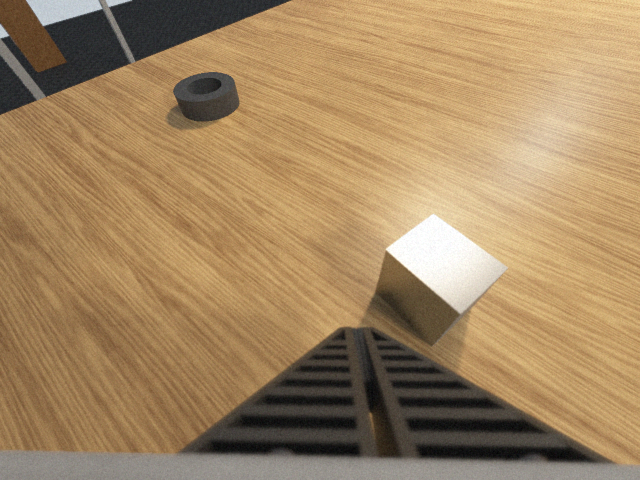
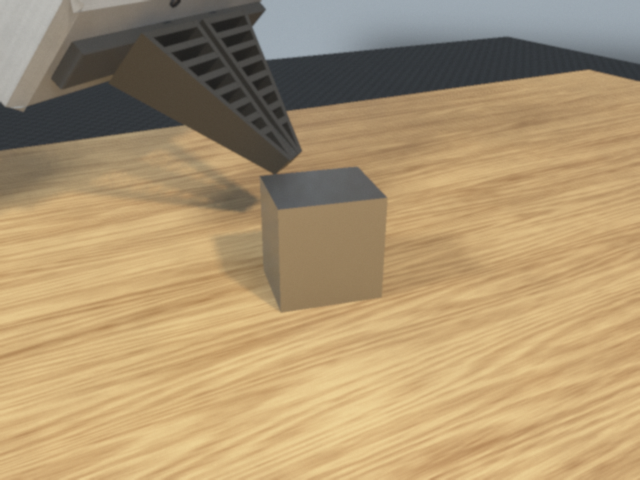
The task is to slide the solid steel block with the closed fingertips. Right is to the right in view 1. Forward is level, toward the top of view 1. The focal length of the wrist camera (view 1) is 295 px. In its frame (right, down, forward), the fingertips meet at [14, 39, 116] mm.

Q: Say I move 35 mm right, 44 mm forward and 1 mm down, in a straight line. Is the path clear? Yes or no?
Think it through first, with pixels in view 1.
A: Path of the gripper's tip: [356, 339] to [420, 247]
Height above the table: 32 mm to 31 mm
After 30 mm, a finger hits the solid steel block at [408, 275].
Answer: No

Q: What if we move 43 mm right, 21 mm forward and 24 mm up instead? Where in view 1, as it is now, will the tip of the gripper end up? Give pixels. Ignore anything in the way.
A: [473, 260]

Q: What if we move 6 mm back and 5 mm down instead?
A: [356, 360]
